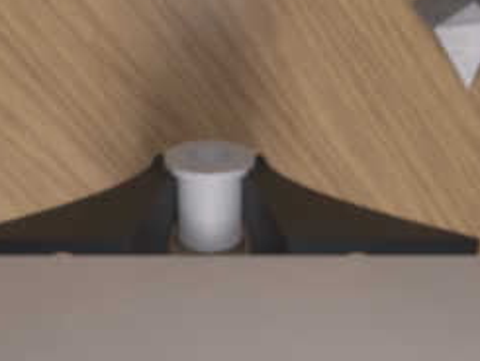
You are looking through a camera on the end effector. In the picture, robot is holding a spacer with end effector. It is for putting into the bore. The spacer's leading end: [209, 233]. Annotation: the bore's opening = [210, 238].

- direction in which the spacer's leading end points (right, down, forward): [0.01, 0.95, 0.30]
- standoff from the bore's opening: 2 mm
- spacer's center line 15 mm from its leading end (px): [209, 186]
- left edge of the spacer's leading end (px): [178, 233]

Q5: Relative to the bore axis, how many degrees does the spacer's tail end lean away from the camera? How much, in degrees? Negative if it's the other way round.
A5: -2
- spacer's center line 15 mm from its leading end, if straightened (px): [212, 186]
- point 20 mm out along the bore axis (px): [213, 175]

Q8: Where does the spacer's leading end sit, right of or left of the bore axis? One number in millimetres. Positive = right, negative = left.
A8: 0

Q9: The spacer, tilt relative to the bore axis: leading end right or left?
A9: right
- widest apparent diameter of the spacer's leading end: 63 px
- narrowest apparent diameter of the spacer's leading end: 33 px

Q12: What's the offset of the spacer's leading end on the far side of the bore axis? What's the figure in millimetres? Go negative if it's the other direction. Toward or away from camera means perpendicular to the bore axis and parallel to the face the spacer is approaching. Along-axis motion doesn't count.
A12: -1
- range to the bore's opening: 15.3 cm
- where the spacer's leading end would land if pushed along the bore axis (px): [209, 240]
